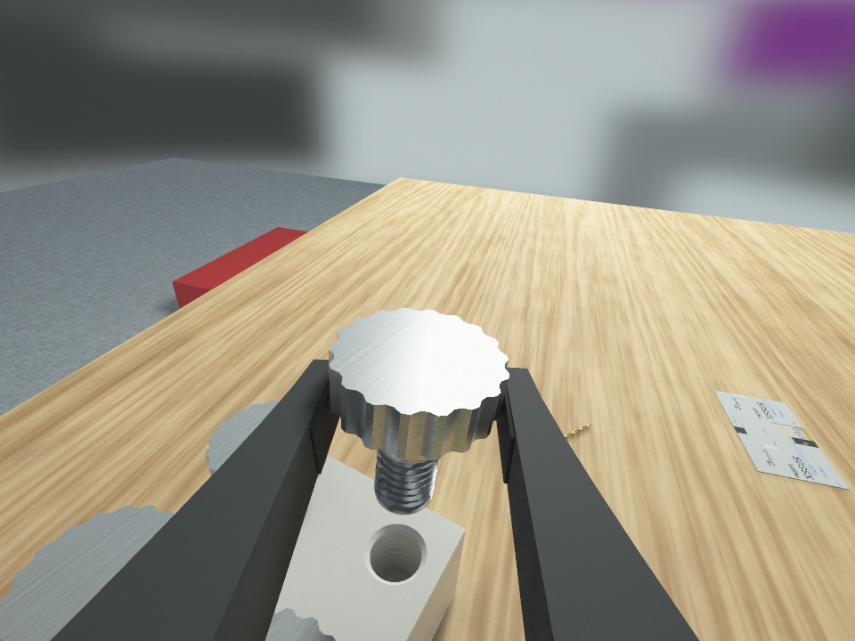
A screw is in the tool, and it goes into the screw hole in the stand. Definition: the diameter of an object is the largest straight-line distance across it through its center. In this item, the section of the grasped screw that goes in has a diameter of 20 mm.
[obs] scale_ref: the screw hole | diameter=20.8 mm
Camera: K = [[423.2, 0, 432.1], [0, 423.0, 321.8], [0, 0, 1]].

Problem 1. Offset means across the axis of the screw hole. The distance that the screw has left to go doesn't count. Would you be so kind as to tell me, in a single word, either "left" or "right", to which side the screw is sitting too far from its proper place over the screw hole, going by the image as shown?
right
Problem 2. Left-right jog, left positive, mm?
1.9 mm
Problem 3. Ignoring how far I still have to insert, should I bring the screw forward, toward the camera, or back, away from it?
I should bring it back.
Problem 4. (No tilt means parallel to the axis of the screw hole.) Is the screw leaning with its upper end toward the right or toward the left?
Its upper end is leaning toward the right.
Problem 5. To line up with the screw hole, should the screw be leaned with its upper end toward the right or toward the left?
Its upper end should be leaned toward the left.
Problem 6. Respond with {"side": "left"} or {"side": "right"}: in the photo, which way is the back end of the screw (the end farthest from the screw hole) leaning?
{"side": "right"}
